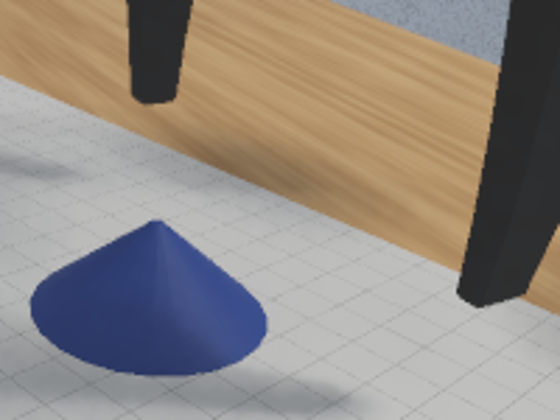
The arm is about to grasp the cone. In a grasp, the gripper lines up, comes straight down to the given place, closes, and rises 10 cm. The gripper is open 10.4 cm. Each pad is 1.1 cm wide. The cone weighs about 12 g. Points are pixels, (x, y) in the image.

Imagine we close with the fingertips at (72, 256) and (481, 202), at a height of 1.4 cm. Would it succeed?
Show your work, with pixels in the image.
Way in: clear.
The fingers overlap it by 0.6 cm from their tips.
They meet a corner or a slope.
That's too steep for friction to hold.
Answer: No.
